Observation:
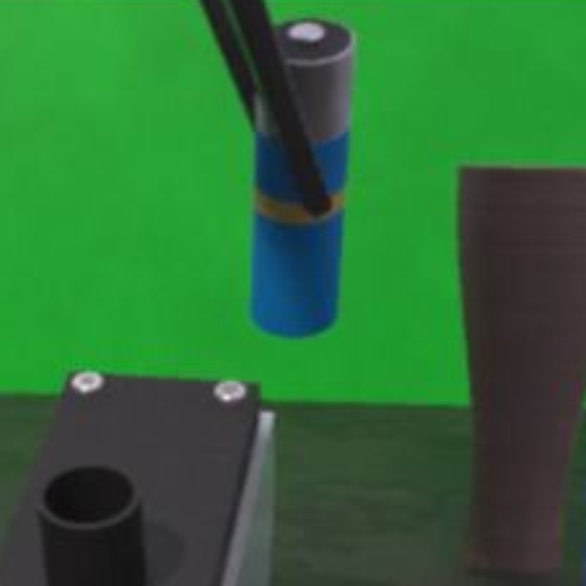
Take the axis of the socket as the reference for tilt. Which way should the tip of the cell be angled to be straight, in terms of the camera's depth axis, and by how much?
Toward the camera, 2°
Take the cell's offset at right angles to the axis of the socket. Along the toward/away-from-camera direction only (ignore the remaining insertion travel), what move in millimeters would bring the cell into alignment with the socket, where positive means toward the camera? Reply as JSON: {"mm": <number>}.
{"mm": 8.2}
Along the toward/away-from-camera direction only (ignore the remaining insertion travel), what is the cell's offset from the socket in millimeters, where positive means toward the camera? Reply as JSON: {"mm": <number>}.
{"mm": -8.2}
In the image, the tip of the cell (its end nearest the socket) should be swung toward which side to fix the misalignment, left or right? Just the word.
right
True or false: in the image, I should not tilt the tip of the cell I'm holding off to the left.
True
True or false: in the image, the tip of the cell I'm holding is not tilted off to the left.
False
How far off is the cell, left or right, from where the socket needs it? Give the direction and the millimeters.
36.5 mm right
